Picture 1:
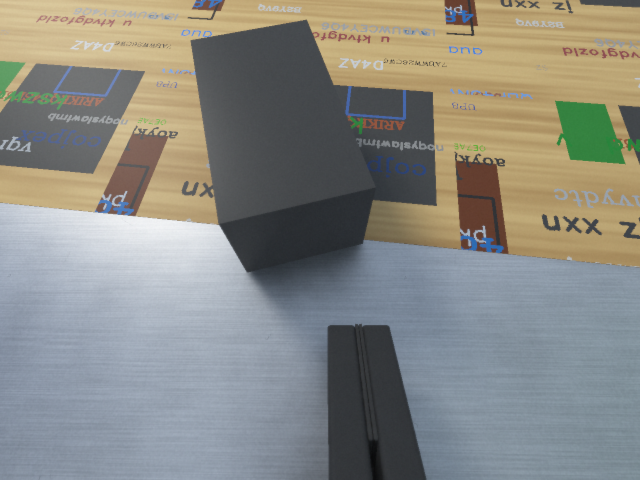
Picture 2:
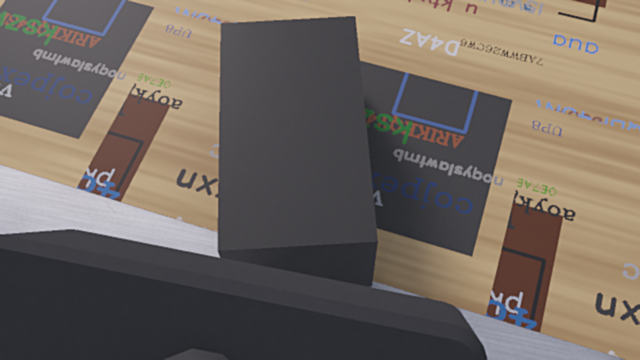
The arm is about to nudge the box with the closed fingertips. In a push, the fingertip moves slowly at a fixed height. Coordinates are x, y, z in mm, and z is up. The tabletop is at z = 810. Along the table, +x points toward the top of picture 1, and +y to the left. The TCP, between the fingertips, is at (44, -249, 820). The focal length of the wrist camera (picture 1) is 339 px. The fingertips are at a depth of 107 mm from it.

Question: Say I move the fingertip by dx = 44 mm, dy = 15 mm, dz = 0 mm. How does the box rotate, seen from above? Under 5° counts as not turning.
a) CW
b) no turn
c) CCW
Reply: b

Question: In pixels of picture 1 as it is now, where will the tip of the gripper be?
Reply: (309, 229)

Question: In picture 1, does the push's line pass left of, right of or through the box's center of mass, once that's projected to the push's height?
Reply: Through it

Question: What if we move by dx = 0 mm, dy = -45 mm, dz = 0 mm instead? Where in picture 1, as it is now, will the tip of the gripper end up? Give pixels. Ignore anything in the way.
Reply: (501, 351)

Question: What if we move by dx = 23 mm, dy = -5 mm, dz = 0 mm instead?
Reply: (369, 283)

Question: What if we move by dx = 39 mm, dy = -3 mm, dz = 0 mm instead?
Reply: (360, 241)

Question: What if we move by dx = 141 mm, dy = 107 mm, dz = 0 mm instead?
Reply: (129, 60)
